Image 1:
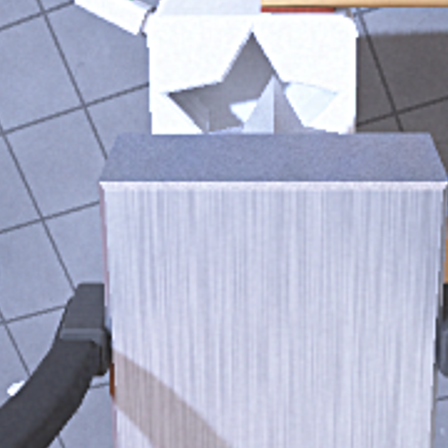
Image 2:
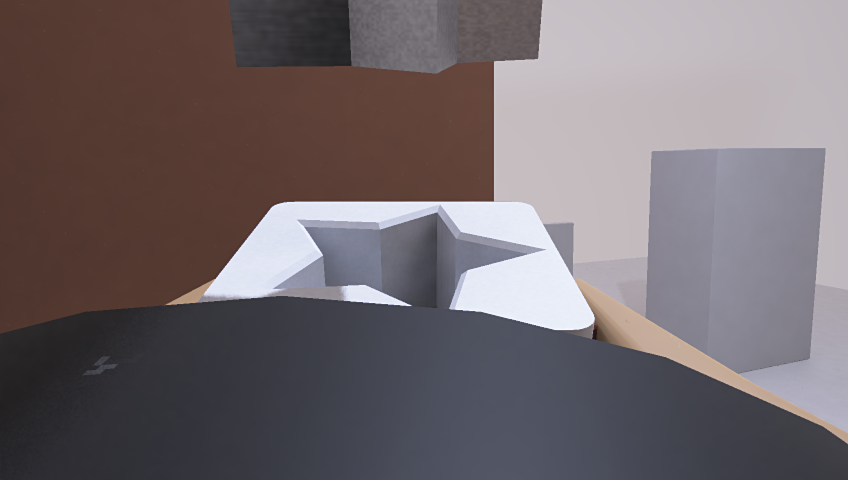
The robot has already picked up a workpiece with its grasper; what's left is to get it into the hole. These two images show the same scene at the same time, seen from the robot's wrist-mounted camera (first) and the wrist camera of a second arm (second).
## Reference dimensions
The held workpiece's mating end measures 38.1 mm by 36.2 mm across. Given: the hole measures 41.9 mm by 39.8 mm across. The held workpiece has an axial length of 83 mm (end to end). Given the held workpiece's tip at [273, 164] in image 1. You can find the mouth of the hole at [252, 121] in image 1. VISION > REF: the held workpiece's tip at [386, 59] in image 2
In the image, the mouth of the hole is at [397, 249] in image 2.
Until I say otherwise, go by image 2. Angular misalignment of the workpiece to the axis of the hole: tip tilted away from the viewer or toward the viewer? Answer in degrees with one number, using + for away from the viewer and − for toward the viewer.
0
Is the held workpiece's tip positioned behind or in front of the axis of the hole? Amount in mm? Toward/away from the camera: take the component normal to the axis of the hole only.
5 mm in front
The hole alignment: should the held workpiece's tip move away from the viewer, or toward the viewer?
Away
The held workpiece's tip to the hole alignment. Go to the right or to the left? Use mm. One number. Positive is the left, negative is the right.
-1
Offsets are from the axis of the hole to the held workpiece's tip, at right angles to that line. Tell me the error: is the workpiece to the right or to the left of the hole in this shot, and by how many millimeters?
To the left, 1 millimeter
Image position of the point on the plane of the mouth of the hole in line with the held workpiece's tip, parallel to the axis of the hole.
[391, 262]
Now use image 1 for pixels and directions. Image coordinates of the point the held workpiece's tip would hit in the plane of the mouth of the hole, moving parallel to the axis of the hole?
[273, 124]
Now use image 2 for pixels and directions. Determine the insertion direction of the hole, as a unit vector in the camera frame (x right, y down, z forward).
[0.00, 0.93, 0.38]
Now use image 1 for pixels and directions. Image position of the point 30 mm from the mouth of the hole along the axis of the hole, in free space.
[250, 162]
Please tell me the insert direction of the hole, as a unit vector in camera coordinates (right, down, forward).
[0.00, -0.35, 0.94]
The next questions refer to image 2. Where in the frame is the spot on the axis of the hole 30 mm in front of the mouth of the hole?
[394, 53]
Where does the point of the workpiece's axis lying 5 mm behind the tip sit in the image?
[385, 18]
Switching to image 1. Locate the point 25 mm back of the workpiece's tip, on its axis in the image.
[273, 205]
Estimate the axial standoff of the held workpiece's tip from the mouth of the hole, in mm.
30
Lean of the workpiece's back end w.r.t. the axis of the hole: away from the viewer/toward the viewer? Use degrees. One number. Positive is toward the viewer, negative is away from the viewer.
0
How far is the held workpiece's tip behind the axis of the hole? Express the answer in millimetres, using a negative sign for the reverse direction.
1
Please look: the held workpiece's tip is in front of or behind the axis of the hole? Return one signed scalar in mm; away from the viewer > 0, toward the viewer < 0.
1
